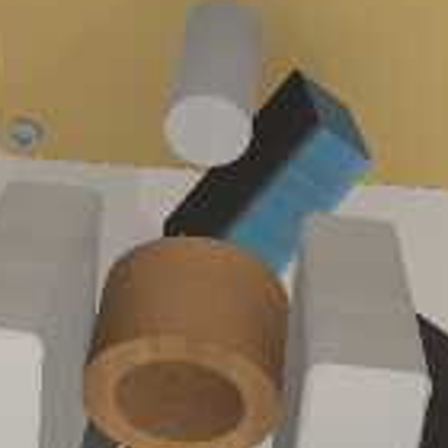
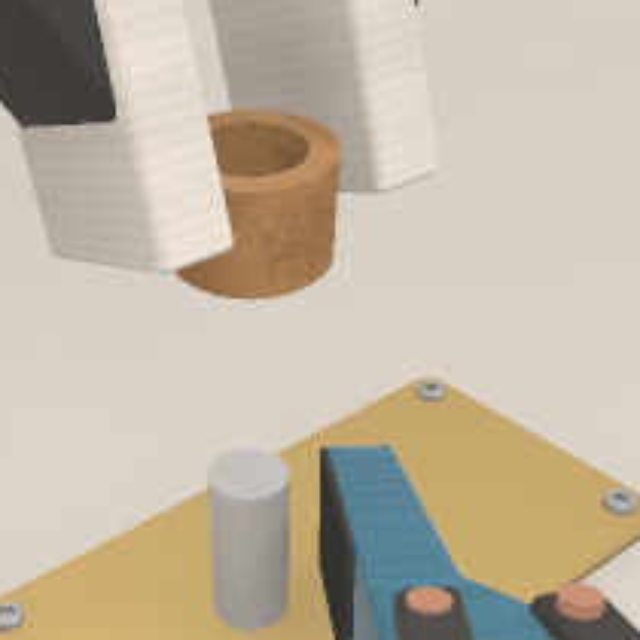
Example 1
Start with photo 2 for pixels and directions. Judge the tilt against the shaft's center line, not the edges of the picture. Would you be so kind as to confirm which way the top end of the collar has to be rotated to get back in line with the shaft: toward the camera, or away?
Away
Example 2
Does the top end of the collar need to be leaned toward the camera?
No
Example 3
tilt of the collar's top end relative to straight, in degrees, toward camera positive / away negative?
+4°
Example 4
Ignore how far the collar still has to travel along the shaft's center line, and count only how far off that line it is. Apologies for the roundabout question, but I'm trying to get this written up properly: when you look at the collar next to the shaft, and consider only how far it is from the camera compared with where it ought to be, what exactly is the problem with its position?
It's too far from the camera
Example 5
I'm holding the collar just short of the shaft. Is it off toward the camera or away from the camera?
It's off away from the camera.
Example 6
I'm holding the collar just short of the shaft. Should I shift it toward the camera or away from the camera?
I should shift it toward the camera.
